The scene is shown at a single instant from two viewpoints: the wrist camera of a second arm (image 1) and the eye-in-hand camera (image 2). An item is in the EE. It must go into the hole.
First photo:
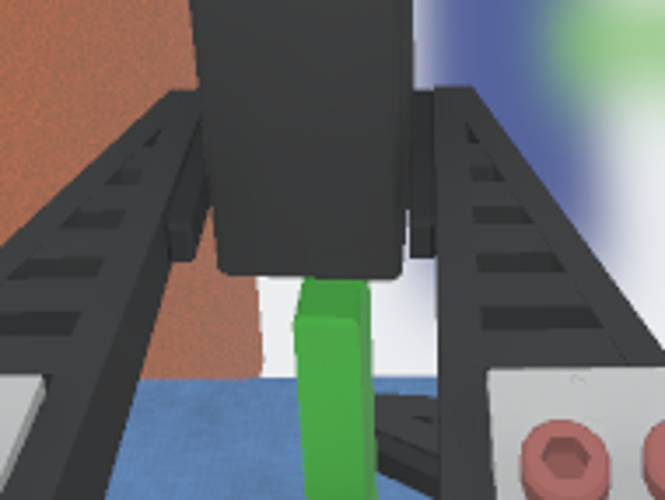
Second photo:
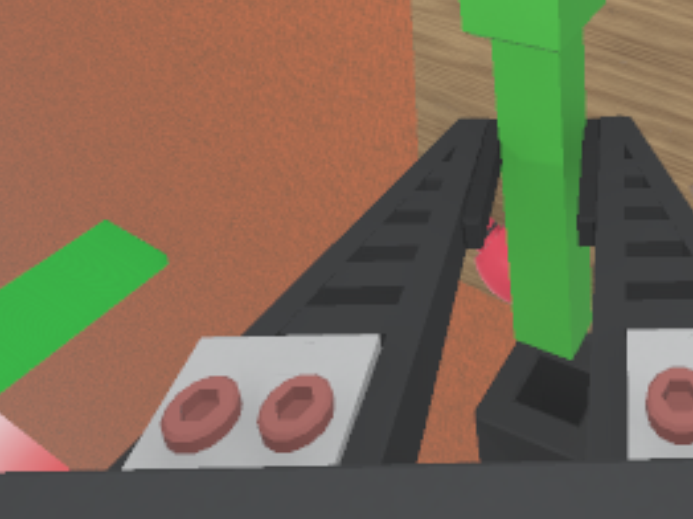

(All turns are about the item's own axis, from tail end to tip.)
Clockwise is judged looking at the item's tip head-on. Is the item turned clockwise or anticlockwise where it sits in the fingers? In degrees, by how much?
anticlockwise, 22.6°
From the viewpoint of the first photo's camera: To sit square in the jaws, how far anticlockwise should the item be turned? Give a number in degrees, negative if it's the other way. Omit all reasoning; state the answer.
-22.6
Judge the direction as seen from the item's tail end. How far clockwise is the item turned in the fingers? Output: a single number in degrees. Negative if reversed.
22.6
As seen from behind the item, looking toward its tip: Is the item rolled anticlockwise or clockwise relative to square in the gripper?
clockwise
